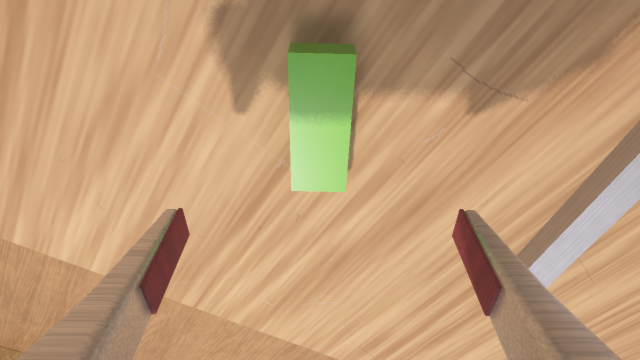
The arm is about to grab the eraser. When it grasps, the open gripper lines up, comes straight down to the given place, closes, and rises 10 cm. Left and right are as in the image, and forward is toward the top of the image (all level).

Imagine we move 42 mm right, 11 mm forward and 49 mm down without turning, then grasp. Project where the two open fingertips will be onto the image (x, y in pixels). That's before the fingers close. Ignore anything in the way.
[317, 123] and [526, 124]

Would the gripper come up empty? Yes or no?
Yes

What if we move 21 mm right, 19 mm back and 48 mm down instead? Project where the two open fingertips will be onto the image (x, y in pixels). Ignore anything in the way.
[273, 182] and [462, 183]

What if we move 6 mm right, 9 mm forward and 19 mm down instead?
[215, 165] and [462, 166]

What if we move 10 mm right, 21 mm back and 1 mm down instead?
[228, 264] and [471, 265]
